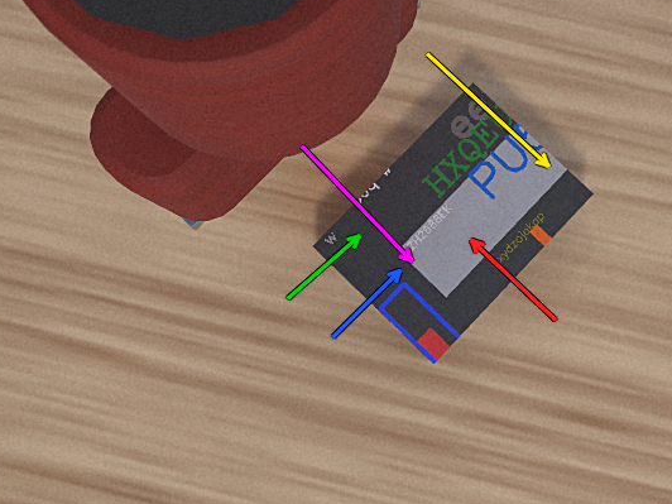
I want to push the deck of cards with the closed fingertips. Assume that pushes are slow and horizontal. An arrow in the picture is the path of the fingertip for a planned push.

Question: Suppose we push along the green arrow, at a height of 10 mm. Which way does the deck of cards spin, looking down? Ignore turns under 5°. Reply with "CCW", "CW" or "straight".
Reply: CW
